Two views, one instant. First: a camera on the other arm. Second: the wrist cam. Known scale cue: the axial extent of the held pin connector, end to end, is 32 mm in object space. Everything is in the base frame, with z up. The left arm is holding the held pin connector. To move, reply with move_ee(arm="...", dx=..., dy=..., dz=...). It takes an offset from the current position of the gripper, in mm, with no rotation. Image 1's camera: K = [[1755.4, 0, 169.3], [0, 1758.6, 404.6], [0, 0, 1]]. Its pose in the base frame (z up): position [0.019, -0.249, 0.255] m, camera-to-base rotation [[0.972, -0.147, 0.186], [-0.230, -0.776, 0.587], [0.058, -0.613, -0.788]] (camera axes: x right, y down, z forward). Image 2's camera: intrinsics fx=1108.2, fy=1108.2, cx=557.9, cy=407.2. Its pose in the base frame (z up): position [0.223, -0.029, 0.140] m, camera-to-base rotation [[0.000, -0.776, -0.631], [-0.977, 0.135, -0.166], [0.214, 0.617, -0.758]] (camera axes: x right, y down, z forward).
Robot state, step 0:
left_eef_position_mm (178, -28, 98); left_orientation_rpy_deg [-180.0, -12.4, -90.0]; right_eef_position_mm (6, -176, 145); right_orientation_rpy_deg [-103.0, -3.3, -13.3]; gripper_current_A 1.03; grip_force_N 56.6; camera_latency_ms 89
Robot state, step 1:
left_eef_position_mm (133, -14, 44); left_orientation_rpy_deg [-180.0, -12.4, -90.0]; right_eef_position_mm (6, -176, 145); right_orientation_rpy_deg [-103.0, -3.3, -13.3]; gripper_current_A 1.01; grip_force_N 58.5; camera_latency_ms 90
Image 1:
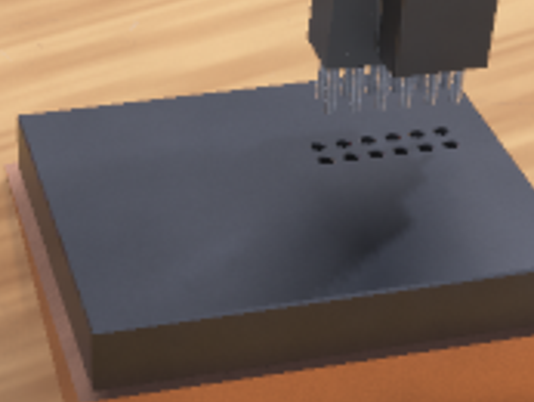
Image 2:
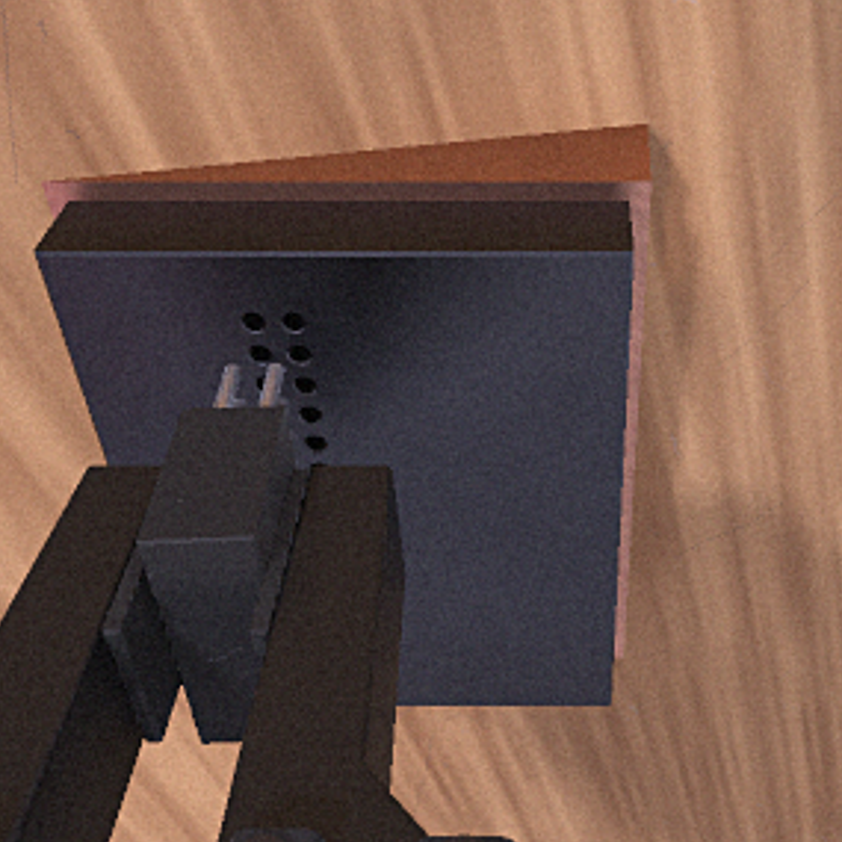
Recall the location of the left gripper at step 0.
(178, -28, 98)
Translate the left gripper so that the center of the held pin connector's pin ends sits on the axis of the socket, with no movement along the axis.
move_ee(arm="left", dx=0, dy=0, dz=0)
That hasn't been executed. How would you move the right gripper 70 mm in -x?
move_ee(arm="right", dx=-70, dy=0, dz=0)
